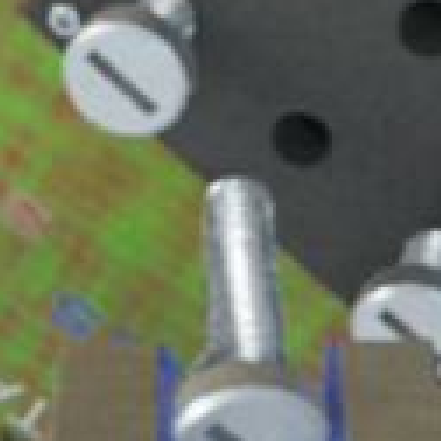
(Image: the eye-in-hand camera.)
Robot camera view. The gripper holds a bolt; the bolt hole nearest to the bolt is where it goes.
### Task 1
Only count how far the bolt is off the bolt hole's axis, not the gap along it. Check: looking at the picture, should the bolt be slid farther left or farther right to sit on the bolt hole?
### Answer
Farther right
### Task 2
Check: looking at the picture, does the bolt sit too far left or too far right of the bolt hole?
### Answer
Too far left
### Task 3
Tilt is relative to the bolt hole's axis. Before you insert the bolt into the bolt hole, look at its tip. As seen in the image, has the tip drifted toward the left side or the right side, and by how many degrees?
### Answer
The left side, 13 degrees
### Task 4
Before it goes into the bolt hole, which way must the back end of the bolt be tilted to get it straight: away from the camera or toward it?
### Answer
The back end must be tilted 9° away from the camera.
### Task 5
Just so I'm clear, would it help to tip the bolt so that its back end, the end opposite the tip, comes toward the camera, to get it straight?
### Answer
No
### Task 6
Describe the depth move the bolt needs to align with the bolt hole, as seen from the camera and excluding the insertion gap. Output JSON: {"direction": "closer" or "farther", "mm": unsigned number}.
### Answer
{"direction": "farther", "mm": 2.0}
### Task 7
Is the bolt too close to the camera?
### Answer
Yes.
